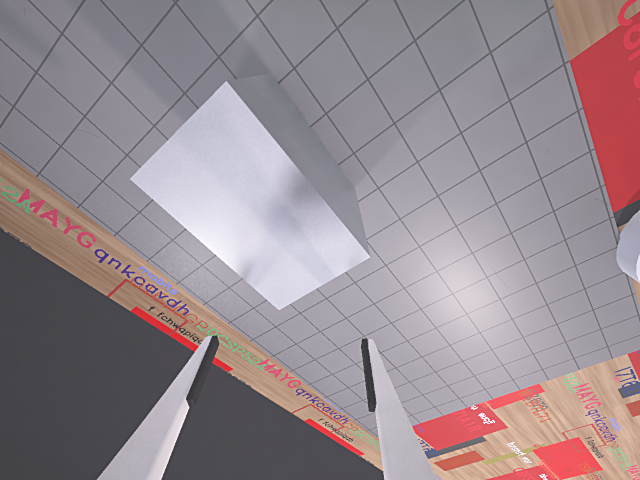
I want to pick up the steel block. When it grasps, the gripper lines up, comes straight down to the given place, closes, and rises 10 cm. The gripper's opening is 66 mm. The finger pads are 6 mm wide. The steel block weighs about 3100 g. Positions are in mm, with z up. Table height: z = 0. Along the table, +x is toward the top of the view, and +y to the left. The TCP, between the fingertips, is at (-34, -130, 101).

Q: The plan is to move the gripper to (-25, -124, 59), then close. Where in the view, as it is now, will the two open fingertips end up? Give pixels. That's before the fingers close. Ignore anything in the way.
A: (230, 268) and (345, 270)

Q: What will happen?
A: It slips out of the fingers as they lift.
